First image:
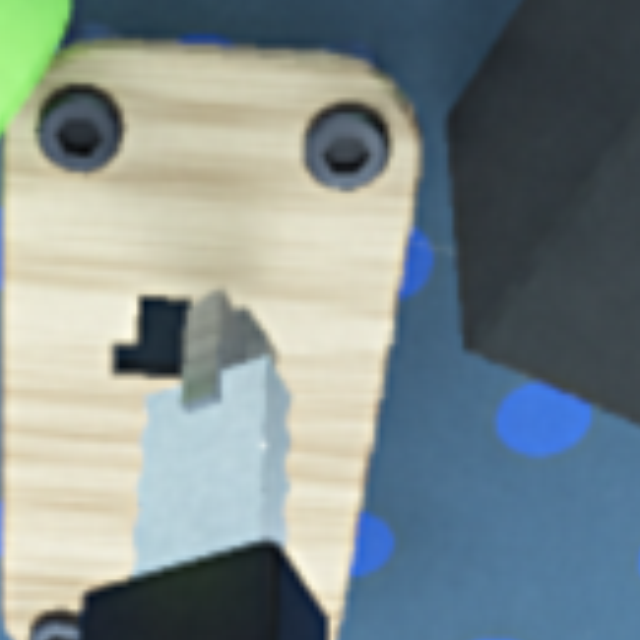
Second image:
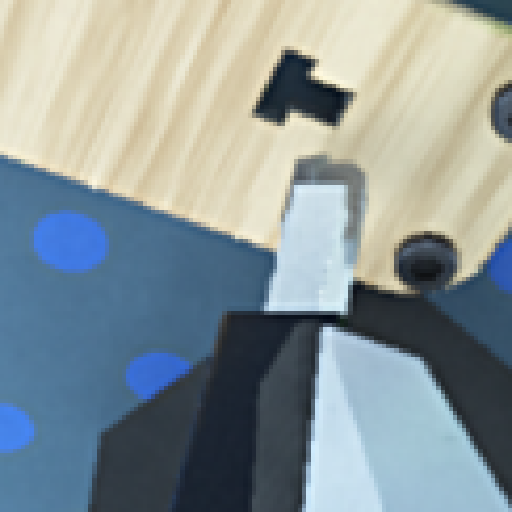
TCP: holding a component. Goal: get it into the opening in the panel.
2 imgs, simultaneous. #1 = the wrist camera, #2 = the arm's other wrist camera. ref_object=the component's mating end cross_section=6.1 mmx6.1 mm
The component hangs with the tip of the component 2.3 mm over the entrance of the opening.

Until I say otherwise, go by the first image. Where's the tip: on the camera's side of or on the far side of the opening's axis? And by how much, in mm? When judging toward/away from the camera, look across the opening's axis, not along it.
4.9 mm to the camera's side

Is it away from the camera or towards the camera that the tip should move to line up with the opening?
Away

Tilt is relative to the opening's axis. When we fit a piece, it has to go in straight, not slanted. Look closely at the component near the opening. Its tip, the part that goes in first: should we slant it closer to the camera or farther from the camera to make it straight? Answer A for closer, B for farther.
B

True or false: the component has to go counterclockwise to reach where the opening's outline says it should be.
False.

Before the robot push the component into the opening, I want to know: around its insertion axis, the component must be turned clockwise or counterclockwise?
Clockwise
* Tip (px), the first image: (223, 305)
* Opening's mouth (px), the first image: (162, 338)
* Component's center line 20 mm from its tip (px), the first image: (211, 508)
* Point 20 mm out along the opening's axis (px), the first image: (147, 512)
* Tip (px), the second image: (337, 168)
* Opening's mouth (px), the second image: (307, 96)
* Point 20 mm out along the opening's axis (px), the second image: (300, 244)
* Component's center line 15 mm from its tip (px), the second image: (315, 272)
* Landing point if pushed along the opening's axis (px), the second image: (337, 152)
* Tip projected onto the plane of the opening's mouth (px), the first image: (224, 287)

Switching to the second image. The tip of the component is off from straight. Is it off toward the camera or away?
away
